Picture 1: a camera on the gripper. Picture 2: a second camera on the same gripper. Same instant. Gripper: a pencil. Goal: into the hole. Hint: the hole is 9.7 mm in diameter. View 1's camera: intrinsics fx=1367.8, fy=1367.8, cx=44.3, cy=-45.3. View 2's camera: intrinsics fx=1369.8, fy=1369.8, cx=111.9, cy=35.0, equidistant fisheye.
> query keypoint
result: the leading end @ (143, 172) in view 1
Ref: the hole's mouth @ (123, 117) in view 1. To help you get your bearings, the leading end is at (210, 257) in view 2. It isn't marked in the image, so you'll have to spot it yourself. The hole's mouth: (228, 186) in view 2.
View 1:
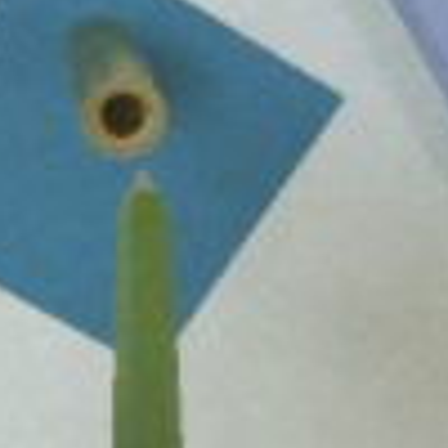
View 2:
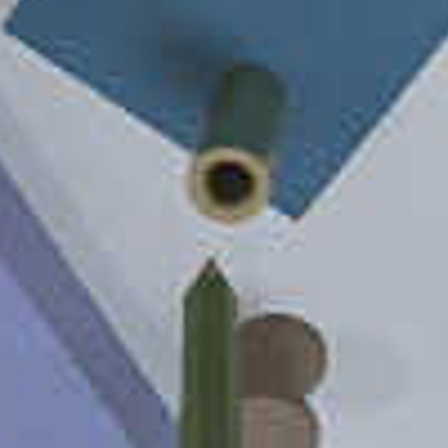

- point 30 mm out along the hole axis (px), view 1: (143, 174)
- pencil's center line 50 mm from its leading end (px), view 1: (145, 323)
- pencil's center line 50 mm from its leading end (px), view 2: (210, 402)
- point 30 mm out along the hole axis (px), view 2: (210, 260)
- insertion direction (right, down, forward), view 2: [0.19, -0.36, 0.91]
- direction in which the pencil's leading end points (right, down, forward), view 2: [0.06, -0.30, 0.95]
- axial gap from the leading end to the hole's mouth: 28.9 mm
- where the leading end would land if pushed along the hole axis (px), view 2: (227, 186)
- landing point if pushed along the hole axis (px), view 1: (124, 117)
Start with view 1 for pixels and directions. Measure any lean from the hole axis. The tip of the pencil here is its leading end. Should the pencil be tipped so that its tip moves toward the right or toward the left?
Its tip should move toward the left.
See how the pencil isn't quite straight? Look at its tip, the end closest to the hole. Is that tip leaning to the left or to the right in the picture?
Right
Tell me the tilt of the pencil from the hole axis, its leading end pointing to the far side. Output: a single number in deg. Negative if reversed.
-1.5
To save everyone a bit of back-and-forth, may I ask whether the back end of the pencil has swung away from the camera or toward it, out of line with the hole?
Away
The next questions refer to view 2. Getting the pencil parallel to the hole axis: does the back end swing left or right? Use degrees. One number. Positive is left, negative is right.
6.4
